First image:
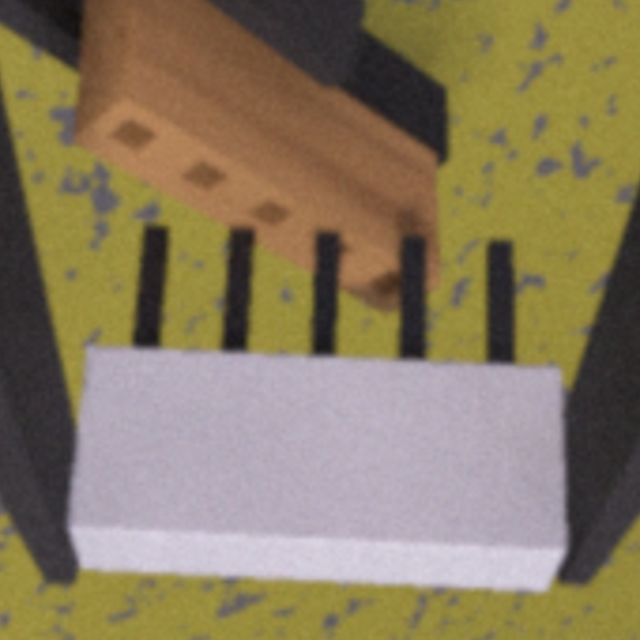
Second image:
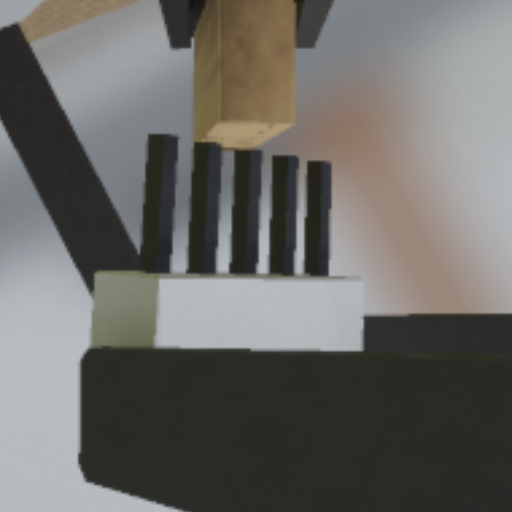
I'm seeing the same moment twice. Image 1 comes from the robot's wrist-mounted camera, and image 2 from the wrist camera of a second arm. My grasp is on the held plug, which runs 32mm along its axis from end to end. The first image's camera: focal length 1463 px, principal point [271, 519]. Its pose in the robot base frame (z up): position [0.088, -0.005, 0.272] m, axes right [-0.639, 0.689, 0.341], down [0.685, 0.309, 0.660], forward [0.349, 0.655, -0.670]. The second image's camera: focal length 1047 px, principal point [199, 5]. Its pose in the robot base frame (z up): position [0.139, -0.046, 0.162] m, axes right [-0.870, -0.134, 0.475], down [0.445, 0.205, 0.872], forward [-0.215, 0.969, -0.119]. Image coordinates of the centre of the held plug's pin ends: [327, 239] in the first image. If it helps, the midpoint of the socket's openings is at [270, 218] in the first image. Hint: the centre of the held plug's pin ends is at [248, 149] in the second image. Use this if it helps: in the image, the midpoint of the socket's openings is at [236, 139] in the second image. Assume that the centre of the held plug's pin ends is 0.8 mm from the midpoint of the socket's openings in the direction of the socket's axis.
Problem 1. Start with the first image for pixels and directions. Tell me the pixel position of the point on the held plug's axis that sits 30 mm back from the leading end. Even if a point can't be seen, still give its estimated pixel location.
[315, 536]
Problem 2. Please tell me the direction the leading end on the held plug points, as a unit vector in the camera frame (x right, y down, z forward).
[0.05, -0.92, 0.39]
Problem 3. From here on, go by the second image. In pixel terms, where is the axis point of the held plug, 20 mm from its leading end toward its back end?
[241, 319]
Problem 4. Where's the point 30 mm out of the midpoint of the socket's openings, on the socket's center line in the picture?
[235, 410]
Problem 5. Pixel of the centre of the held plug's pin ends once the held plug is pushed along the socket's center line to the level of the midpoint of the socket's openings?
[248, 142]
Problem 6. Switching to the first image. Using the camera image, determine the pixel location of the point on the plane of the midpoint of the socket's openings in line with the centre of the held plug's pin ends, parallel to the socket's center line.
[327, 232]
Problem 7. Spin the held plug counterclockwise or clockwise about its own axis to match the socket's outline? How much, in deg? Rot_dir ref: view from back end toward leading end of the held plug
clockwise, 43°
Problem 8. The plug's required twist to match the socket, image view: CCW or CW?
CW
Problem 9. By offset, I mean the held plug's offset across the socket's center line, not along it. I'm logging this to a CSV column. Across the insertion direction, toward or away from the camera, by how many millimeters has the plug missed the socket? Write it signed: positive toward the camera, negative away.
-2.2
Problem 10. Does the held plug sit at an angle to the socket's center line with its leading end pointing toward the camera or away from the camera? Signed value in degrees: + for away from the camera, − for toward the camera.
-2
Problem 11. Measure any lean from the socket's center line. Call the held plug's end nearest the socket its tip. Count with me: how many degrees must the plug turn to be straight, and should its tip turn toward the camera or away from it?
2 degrees, away from the camera.
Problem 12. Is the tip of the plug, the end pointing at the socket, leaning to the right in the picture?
Yes
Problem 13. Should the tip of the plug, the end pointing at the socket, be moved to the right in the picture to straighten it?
No
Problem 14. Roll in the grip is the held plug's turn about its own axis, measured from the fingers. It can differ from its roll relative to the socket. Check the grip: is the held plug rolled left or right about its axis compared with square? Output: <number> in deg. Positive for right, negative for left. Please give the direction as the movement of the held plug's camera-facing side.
0
